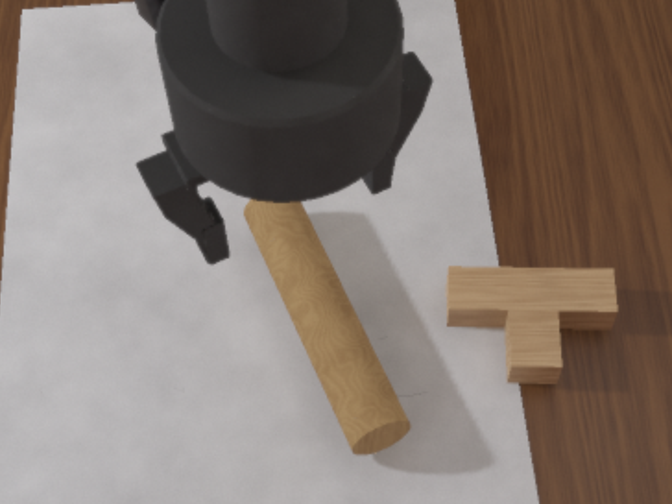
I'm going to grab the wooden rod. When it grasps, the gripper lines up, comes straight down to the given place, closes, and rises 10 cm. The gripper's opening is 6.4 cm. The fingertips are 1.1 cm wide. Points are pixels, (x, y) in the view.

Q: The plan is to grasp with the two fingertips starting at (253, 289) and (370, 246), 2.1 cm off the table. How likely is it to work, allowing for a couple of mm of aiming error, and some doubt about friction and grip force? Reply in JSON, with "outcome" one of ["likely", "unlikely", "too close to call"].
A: {"outcome": "too close to call"}
